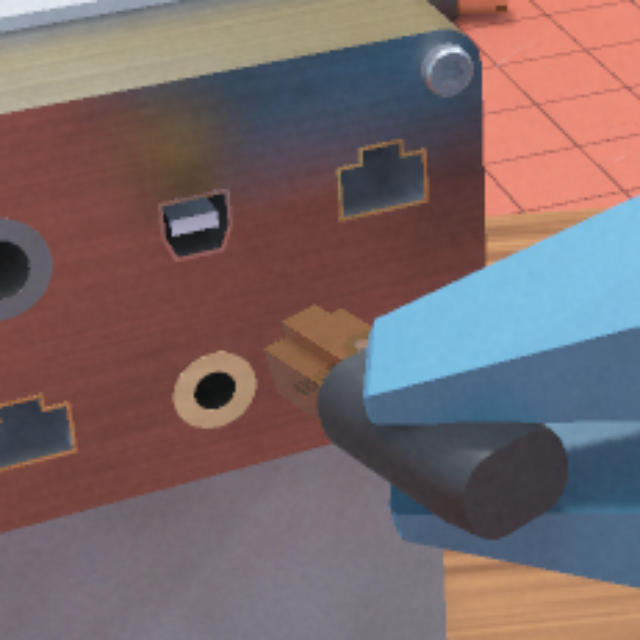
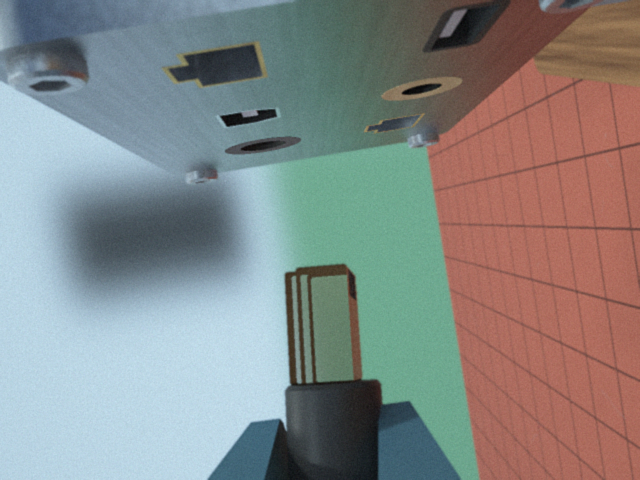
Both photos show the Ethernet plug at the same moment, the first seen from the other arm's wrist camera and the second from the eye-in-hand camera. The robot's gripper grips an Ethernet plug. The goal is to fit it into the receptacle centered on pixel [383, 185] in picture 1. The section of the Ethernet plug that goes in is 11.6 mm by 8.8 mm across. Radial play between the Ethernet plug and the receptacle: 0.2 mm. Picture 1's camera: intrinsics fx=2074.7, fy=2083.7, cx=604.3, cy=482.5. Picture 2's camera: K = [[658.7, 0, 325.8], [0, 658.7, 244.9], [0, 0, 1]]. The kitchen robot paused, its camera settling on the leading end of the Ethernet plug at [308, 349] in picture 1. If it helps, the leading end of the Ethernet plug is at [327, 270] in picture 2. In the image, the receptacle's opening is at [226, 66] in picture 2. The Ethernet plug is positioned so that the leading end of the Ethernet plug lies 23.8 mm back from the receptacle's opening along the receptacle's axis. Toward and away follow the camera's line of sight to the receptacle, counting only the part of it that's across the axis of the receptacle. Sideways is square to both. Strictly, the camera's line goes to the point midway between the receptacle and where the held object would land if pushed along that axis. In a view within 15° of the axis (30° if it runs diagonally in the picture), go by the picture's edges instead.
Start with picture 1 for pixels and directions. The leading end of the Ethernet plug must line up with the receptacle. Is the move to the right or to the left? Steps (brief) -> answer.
Leading end at [308, 349], receptacle at [383, 185]
Gap along the axis ≈ 23.8 mm
Pushed straight in, it lands at [243, 265]
Its miss has a component of 158.7 px to the left
Scale that way ≈ 7.42 px/mm
Offset = 158.7 / 7.42 = 21.4 mm
Answer: Right

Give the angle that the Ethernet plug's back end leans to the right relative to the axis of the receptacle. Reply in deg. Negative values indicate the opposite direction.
12

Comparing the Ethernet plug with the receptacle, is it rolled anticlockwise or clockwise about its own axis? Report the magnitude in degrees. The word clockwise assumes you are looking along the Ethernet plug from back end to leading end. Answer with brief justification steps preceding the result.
Across its leading end, its midline runs from [269, 369] to [346, 329]
Matched to the receptacle, that would run from [267, 363] to [347, 335]
So it's rolled about 9° anticlockwise
Answer: Anticlockwise, 9°
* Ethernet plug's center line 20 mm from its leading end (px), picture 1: [393, 404]
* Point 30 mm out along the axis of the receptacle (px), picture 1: [476, 284]
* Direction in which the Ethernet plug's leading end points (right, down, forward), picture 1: [-0.61, -0.37, 0.70]
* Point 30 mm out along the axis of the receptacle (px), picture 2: [273, 346]
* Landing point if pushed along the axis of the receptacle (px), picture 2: [298, 100]

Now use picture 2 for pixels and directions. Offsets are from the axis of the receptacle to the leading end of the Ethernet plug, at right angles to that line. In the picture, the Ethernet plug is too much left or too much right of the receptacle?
Too much right
